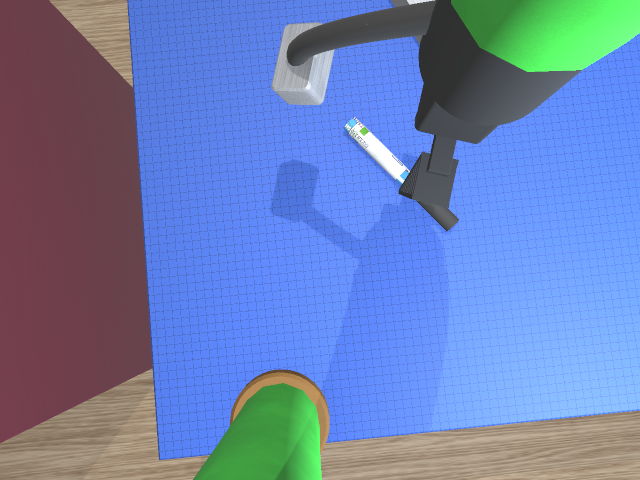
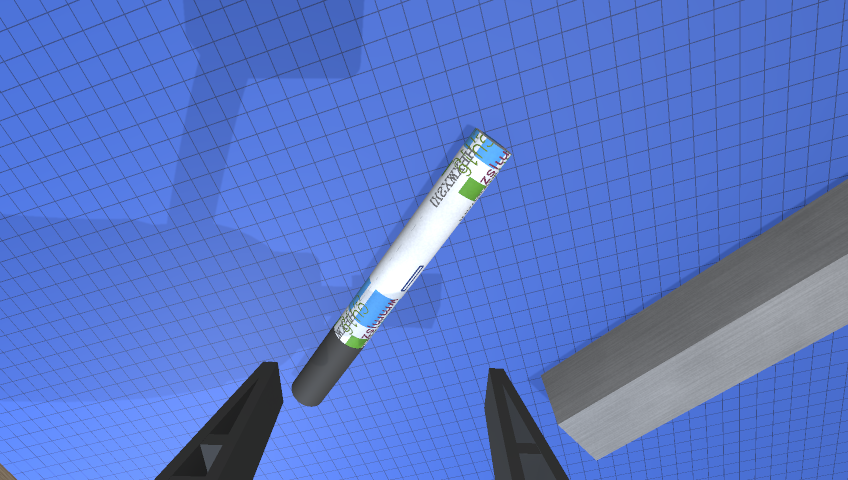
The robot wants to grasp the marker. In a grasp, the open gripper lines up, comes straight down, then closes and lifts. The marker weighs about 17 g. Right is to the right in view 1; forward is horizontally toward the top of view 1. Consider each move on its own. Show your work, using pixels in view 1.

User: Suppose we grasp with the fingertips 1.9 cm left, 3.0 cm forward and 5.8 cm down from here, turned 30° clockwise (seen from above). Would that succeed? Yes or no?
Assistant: Open fingertips: (363, 164) and (405, 119)
Their height above the table: 0.3 cm
Way in: clear.
The fingers overlap it by 1.4 cm from their tips.
Width at the pads: 1.9 cm
Once gripped, the pads press on it head-on.
Weight: about 17 g
Center of mass: (401, 173), 3.3 cm horizontally from the middle of where it's gripped
The pads can hold that.
Answer: Yes

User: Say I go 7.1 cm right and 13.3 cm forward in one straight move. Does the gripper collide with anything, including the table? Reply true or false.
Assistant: Path of the gripper's tip: (415, 156) to (493, 7)
Height above the table: 6.1 cm to 6.1 cm
Nothing is in the way.
Answer: false

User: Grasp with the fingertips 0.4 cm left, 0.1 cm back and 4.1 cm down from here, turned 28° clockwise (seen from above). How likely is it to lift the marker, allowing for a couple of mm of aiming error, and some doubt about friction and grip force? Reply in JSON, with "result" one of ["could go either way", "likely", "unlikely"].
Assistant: Open fingertips: (382, 193) and (424, 145)
Their height above the table: 2.0 cm
Way in: clear.
Between the pads: nothing. They close 0.4 cm short of it.
Answer: {"result": "unlikely"}

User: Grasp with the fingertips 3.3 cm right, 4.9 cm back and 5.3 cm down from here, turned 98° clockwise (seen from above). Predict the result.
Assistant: Open fingertips: (410, 210) and (470, 233)
Their height above the table: 0.8 cm
Way in: clear.
The fingers overlap it by 0.9 cm from their tips.
They meet a corner or a slope.
That's too steep for friction to hold.
Answer: It slips out as the fingers close.

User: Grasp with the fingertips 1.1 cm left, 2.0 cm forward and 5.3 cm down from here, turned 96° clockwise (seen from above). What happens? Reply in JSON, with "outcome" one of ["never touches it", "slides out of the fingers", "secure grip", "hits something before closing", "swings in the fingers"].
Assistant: Open fingertips: (363, 140) and (423, 161)
Their height above the table: 0.7 cm
Way in: a finger hits the marker at (365, 135).
Answer: {"outcome": "hits something before closing"}

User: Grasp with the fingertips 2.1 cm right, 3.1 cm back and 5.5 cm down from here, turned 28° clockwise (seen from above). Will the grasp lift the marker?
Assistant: Open fingertips: (406, 226) and (447, 179)
Their height above the table: 0.6 cm
Way in: clear.
The fingers overlap it by 1.1 cm from their tips.
Width at the pads: 1.7 cm
Once gripped, the pads press on it head-on.
Weight: about 17 g
Center of mass: (401, 173), 3.6 cm horizontally from the middle of where it's gripped
The pads can hold that.
Answer: Yes.

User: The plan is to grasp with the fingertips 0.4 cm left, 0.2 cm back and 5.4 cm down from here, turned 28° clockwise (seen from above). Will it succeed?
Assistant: Open fingertips: (380, 197) and (421, 150)
Their height above the table: 0.7 cm
Way in: clear.
The fingers overlap it by 0.9 cm from their tips.
Width at the pads: 1.6 cm
Once gripped, the pads press on it head-on.
Weight: about 17 g
Center of mass: (401, 173), 0.0 cm horizontally from the middle of where it's gripped
The pads can hold that.
Answer: Yes

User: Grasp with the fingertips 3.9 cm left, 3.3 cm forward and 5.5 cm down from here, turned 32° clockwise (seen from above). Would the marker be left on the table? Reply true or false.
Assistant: Open fingertips: (342, 160) and (386, 116)
Their height above the table: 0.6 cm
Way in: clear.
The fingers overlap it by 1.0 cm from their tips.
Width at the pads: 1.5 cm
Once gripped, the pads press on it head-on.
Weight: about 17 g
Center of mass: (401, 173), 5.0 cm horizontally from the middle of where it's gripped
The pads can hold that.
Answer: false
